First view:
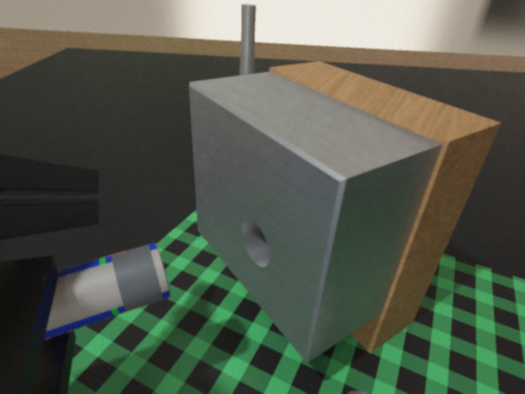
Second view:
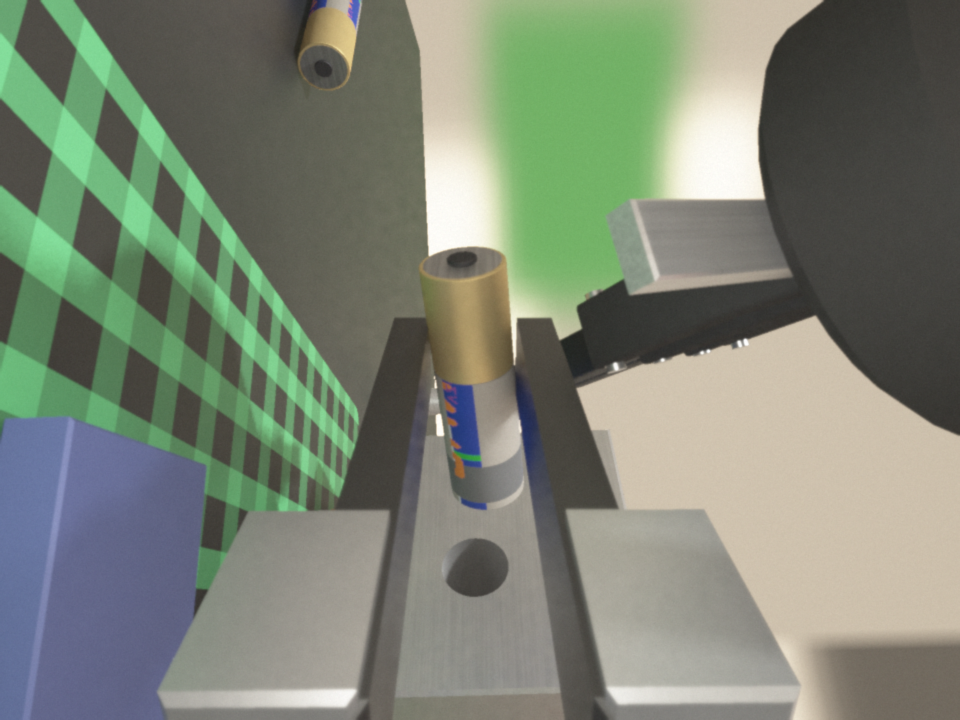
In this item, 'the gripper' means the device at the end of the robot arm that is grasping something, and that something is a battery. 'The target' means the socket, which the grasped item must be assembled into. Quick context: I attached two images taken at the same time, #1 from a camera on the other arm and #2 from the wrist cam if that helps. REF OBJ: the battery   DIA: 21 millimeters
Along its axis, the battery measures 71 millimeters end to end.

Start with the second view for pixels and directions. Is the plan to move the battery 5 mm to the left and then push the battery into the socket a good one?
Not yet. Tilt the battery's rear end 3° to the right and 9° nearer to the camera, pivoting on its tip. Then make that move, and guide it straight in.
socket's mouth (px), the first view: [254, 243]
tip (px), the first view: [163, 269]
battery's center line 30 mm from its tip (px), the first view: [75, 296]
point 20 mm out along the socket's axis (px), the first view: [214, 259]
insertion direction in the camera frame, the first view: [0.82, -0.28, 0.50]
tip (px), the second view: [487, 485]
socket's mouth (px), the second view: [475, 566]
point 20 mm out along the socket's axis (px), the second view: [472, 530]
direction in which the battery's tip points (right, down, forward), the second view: [0.09, 0.85, 0.51]
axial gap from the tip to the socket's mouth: 41 mm
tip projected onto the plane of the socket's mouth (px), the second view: [491, 565]
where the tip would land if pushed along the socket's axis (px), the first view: [254, 233]
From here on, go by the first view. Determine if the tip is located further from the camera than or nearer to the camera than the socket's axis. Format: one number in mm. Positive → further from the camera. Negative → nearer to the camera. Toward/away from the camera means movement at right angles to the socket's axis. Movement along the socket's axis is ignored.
-4
